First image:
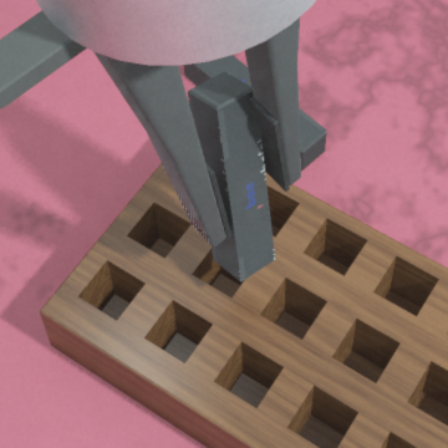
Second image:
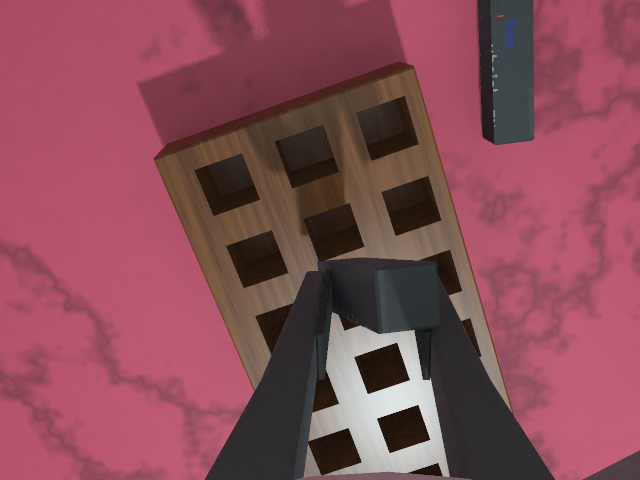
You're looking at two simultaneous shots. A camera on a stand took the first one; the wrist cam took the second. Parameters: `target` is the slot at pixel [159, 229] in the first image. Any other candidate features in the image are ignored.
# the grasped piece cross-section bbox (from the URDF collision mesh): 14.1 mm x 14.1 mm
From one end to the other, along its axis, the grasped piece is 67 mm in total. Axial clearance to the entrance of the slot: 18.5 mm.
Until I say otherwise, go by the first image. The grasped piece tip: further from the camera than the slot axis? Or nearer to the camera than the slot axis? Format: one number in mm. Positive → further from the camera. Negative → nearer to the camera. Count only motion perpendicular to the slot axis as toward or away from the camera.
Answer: -25.1
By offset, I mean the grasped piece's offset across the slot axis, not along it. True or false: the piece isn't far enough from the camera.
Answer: True
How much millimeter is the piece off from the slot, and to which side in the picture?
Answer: 27.4 mm to the right
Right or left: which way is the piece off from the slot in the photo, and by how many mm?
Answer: Right, 27.4 mm
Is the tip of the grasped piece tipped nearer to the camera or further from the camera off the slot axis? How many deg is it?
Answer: 19.7° nearer
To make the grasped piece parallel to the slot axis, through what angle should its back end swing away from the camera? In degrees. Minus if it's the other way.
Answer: -19.7
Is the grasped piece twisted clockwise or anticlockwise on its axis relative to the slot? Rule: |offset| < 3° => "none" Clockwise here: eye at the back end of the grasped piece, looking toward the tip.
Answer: clockwise
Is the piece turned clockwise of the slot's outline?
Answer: Yes.
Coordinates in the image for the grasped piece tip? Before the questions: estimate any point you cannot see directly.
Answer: (244, 261)
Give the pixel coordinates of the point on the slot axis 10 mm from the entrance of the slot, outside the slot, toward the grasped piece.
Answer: (157, 215)
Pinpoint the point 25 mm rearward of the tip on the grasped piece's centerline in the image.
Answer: (236, 201)
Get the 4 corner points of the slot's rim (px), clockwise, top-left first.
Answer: (154, 201), (192, 223), (164, 258), (126, 236)
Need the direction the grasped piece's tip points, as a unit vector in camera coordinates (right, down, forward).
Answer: [0.11, 0.83, 0.54]
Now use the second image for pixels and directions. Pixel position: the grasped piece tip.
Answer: (340, 281)
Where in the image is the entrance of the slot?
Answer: (307, 157)
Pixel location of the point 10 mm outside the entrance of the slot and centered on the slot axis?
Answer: (308, 163)
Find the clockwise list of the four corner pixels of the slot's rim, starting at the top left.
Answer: (274, 141), (322, 124), (339, 172), (291, 188)
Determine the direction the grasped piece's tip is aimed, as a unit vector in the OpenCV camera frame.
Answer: [-0.19, 0.01, 0.98]
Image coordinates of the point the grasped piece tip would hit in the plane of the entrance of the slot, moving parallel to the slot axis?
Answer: (336, 261)
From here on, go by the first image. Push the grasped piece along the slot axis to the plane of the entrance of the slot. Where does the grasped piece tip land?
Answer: (245, 288)
